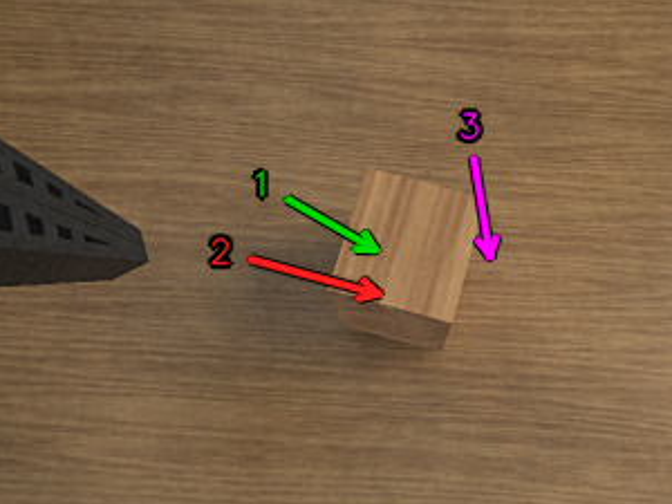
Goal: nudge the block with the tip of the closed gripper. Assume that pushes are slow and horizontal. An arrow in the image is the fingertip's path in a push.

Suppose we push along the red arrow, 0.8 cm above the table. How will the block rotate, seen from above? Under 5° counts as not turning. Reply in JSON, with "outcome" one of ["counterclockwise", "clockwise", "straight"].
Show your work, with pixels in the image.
The push goes from [251, 259] to [378, 294].
In the image, it goes mostly right.
The center of mass is at [407, 267]. Projected to the push's height, it's at [406, 282].
The push's line passes below the center of mass.
Pushing right, below the center of mass, turns it counterclockwise.
Answer: {"outcome": "counterclockwise"}
